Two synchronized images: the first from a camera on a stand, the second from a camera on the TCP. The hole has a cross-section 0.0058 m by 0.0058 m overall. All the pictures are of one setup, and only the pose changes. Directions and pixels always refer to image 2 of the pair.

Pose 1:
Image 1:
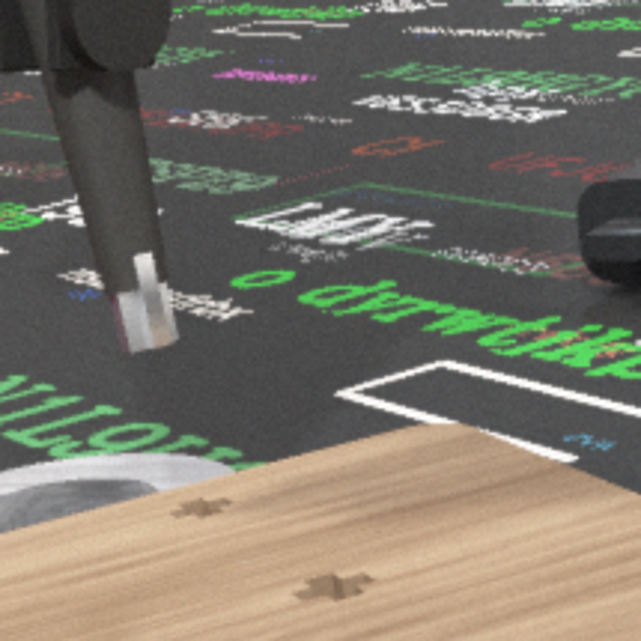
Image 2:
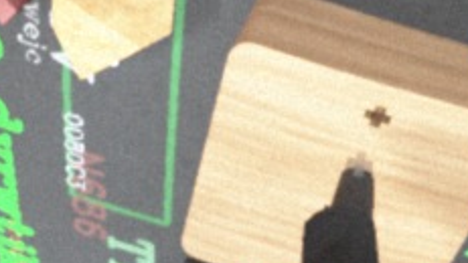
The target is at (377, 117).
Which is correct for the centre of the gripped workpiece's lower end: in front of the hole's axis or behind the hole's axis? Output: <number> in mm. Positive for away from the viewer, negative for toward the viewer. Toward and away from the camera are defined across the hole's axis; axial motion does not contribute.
-0.8
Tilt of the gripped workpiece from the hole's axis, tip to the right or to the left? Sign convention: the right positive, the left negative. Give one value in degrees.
-0.4
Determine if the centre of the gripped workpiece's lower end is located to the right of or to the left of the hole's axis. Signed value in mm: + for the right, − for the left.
-2.1

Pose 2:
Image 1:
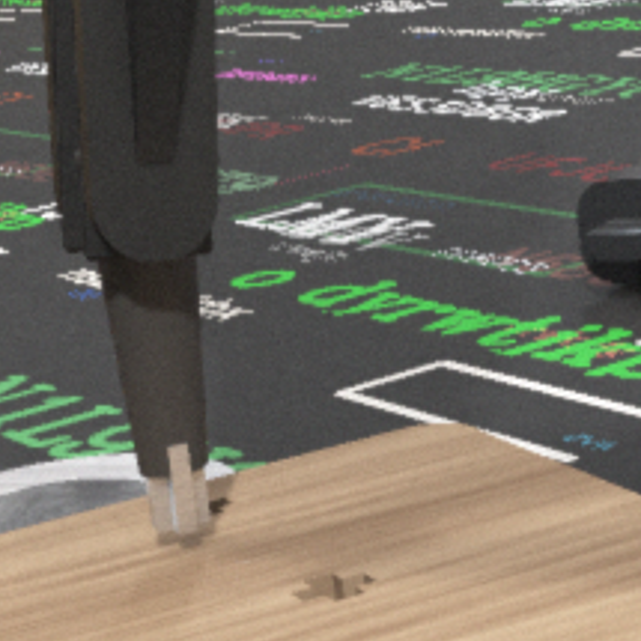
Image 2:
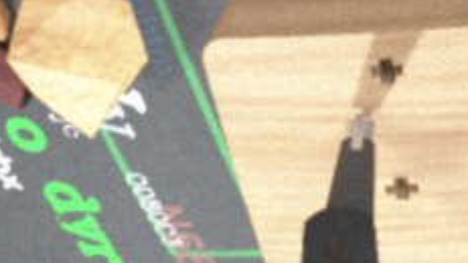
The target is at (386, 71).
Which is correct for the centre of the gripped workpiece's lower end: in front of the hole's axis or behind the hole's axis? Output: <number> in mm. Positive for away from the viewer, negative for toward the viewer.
10.9
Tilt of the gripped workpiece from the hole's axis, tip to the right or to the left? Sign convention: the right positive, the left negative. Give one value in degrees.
-1.1
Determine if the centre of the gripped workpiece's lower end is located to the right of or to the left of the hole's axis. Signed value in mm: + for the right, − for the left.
-3.3

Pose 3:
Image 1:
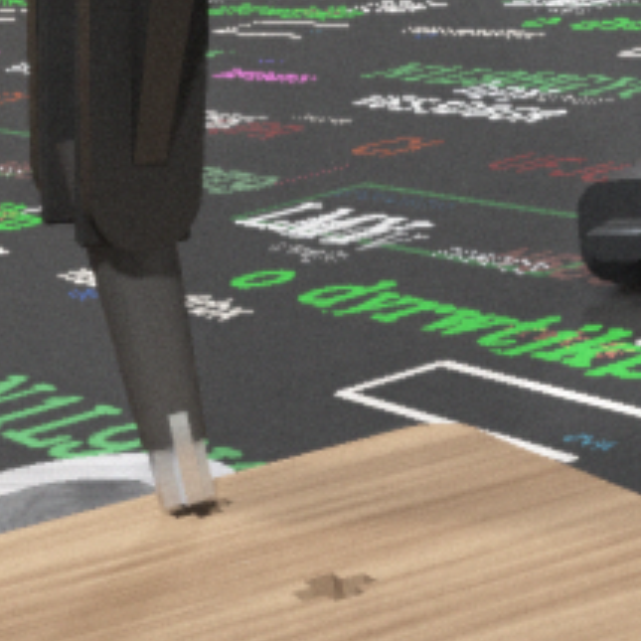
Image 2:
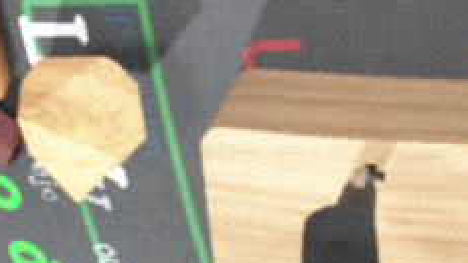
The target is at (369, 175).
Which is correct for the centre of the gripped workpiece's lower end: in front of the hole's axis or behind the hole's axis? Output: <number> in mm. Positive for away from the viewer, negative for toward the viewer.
0.2
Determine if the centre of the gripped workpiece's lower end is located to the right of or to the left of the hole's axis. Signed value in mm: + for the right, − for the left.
-1.2

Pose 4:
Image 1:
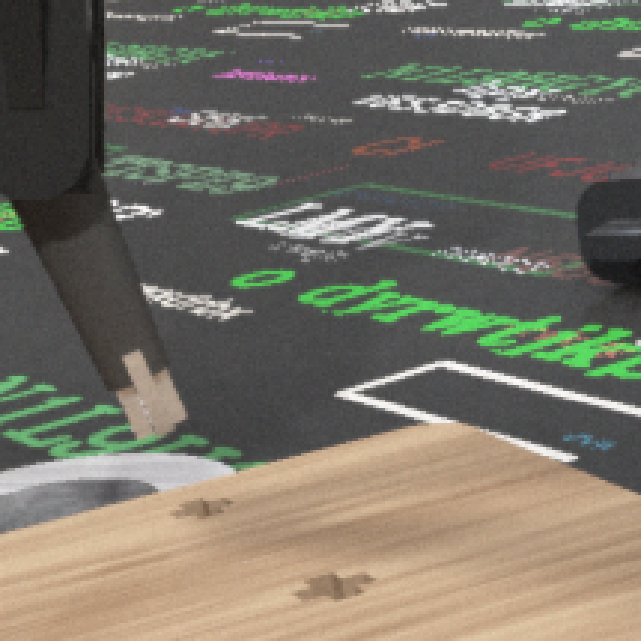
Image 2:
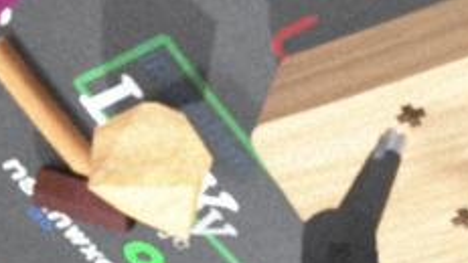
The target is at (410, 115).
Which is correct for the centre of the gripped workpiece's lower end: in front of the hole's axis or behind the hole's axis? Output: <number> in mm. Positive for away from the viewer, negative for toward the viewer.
-0.9
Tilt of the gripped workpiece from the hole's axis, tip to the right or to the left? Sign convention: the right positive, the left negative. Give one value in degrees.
12.9
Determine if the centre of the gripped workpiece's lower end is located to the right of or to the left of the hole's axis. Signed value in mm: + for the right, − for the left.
-2.6

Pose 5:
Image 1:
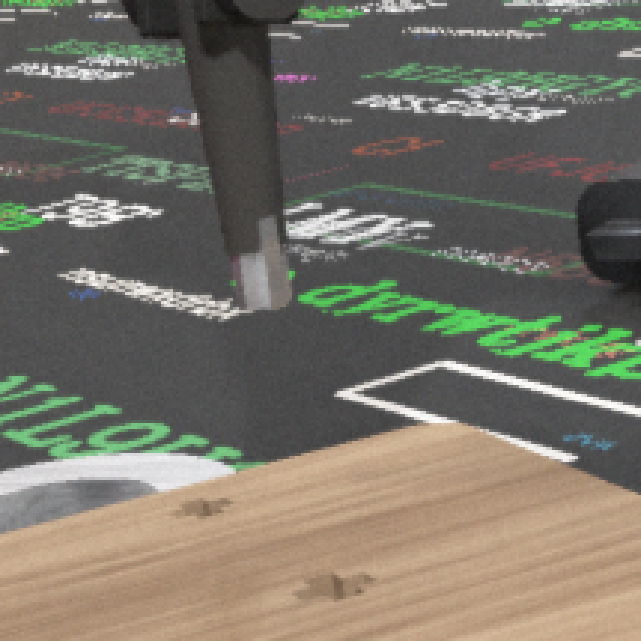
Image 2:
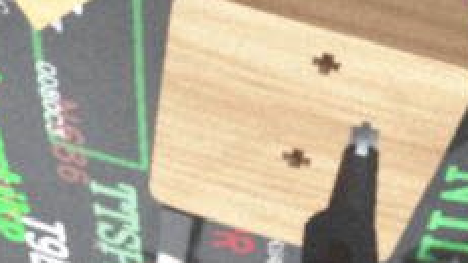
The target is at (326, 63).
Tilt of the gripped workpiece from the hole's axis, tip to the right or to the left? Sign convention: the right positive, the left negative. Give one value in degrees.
0.0
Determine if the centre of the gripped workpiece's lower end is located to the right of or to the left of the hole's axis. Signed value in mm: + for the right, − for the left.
10.0
